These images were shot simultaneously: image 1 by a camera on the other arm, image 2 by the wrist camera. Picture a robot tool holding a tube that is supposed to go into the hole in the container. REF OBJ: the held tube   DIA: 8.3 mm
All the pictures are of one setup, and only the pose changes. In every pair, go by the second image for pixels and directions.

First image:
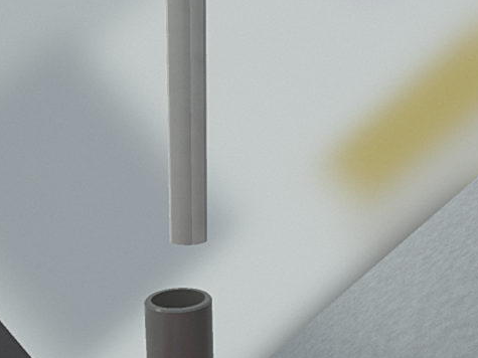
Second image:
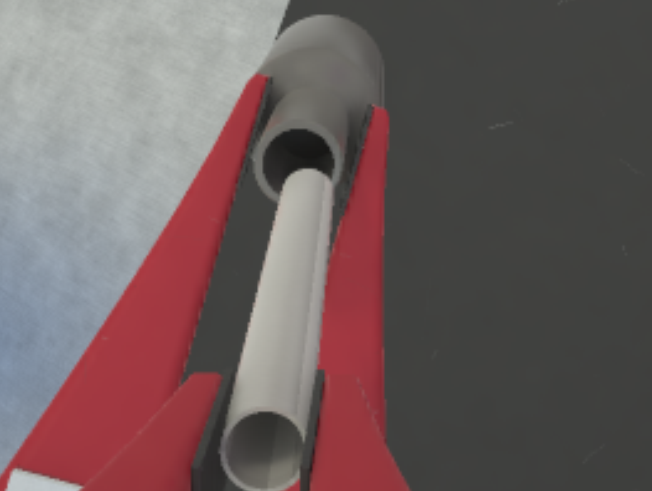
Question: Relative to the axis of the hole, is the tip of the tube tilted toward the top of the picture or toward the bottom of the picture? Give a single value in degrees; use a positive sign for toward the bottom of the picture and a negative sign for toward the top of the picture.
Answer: -1

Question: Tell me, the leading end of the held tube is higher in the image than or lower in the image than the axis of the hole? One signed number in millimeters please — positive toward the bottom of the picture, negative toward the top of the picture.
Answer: 1.6
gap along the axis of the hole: 13.6 mm

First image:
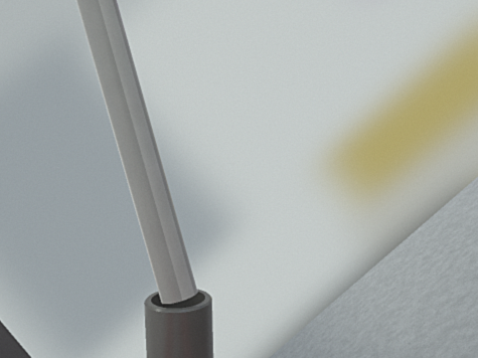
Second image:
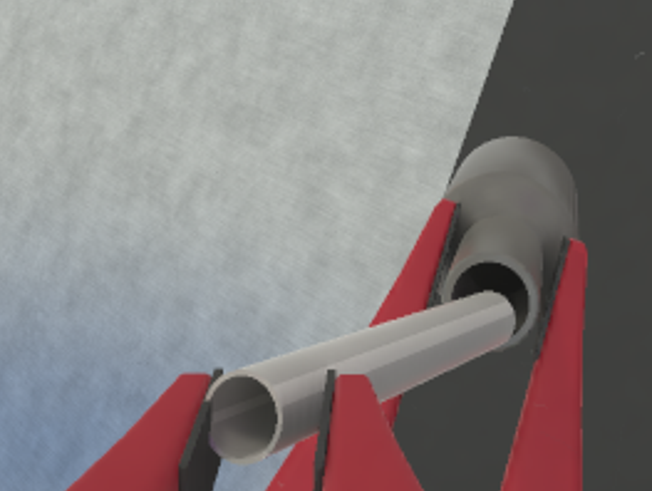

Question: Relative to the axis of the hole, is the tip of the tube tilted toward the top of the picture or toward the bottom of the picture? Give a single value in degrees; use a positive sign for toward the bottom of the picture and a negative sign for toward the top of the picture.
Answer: 8

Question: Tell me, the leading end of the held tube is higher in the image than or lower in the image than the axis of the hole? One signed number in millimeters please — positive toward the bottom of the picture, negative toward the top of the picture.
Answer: 2.4
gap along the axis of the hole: 1.2 mm

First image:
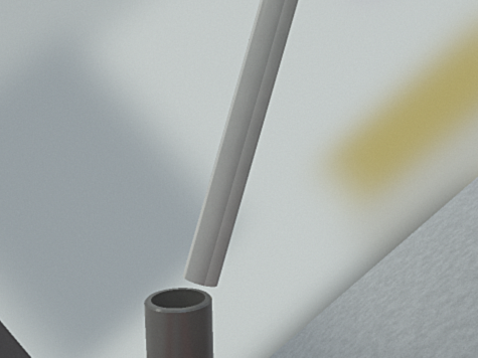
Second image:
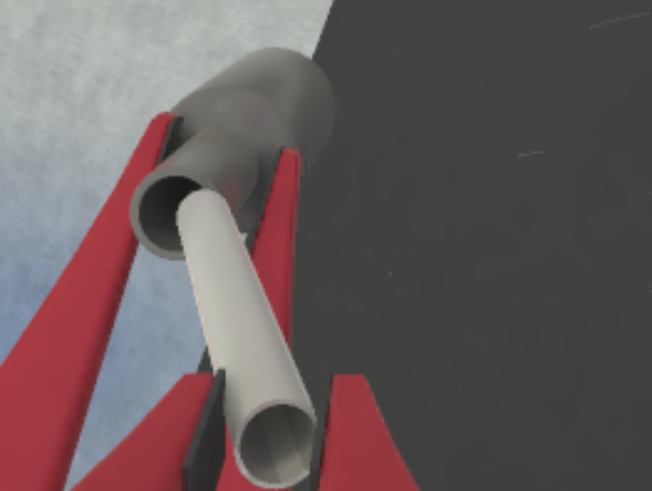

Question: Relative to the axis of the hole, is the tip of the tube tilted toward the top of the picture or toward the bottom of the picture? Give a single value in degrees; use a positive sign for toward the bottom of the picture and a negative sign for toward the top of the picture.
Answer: 1

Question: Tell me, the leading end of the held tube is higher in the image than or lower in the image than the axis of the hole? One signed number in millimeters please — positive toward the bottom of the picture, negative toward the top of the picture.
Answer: -0.6
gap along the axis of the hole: 3.4 mm

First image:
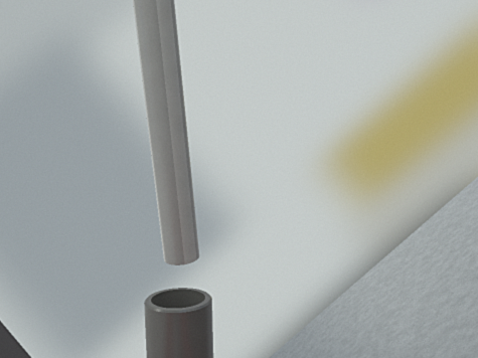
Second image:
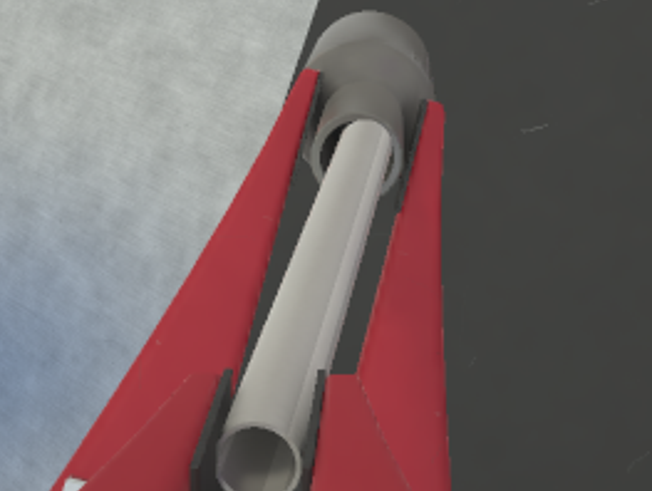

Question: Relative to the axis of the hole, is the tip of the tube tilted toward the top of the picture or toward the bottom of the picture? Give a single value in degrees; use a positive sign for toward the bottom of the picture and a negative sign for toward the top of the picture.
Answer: -8

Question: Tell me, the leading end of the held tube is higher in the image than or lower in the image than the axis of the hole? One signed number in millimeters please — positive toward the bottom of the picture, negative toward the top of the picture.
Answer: -3.9
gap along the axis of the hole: 8.3 mm
